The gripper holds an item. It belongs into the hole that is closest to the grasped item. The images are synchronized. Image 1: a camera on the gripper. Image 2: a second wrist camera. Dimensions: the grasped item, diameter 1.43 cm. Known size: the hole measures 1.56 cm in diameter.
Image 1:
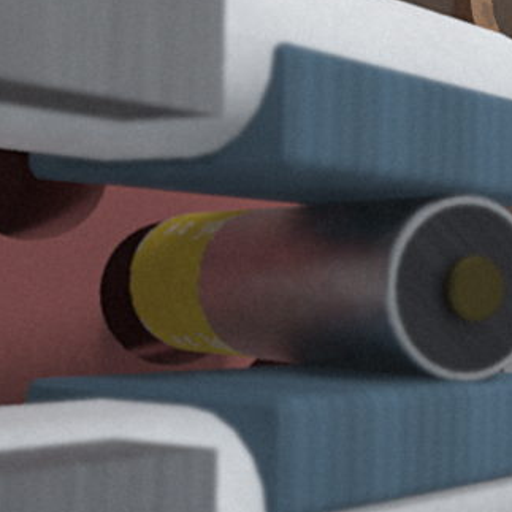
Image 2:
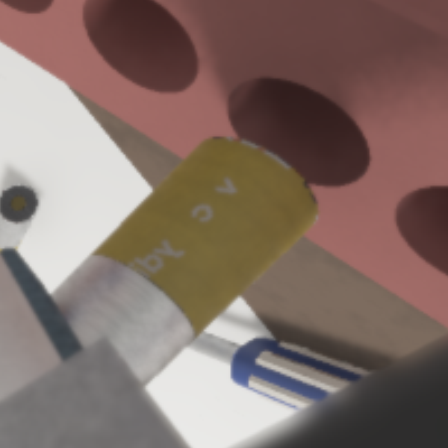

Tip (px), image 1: (196, 282)
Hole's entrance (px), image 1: (173, 293)
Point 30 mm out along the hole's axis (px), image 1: (300, 302)
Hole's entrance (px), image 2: (294, 134)
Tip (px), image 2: (256, 182)
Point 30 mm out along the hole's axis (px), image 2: (84, 343)
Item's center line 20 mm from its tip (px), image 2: (117, 319)
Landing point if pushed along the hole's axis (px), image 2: (295, 143)
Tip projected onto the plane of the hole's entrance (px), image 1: (176, 281)

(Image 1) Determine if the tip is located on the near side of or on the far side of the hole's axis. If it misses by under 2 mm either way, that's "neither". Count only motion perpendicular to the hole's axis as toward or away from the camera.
neither

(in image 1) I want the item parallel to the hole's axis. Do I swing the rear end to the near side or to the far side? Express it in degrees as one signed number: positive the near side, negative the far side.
1

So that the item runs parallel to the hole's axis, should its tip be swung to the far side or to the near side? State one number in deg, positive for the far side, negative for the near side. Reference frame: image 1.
1

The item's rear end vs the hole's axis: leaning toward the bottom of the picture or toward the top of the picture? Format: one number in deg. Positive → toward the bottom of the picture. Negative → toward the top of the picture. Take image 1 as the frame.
-1

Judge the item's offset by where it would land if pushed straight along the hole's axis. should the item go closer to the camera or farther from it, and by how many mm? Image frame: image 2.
closer to the camera, 1.1 mm

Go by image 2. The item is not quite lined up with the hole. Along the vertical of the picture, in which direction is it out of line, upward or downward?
Downward

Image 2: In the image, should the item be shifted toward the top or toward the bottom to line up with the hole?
Toward the top
